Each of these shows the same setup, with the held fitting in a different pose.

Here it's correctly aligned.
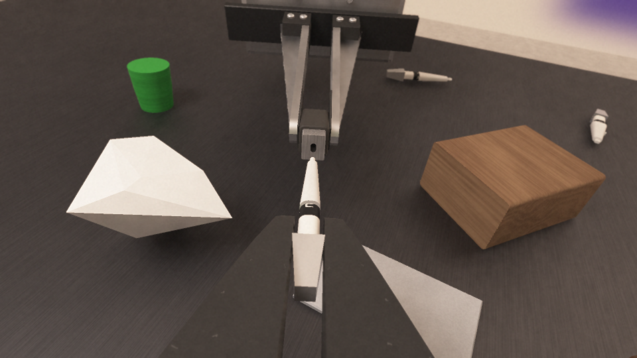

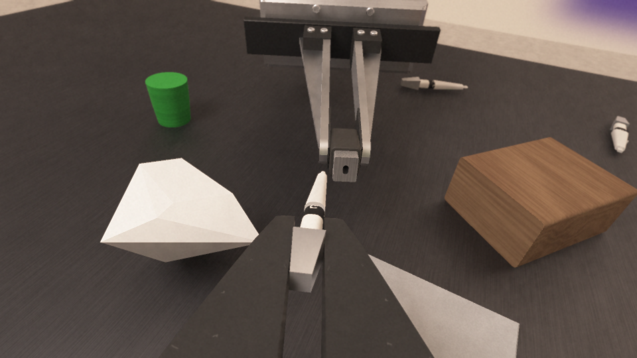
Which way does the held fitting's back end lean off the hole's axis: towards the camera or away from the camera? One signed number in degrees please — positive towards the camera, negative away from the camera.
9
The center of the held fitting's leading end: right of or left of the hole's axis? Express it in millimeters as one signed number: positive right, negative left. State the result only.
-9

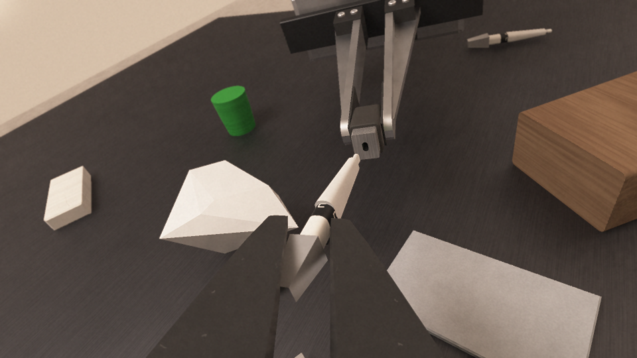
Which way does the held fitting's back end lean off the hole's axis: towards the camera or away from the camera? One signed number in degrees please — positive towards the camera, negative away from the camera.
-4
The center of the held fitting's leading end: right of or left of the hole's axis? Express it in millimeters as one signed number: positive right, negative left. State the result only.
-2

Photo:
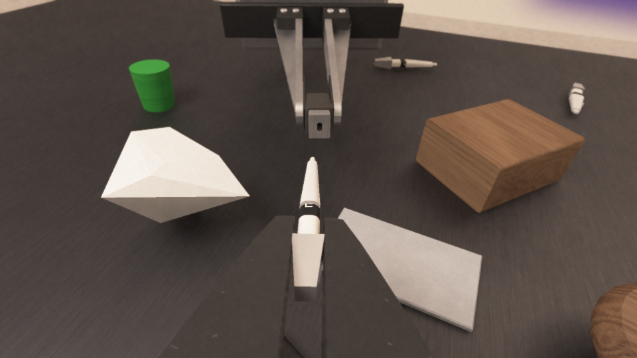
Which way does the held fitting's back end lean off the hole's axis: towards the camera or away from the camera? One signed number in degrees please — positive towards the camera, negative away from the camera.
0
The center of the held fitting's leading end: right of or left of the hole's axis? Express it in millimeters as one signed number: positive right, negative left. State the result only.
-4
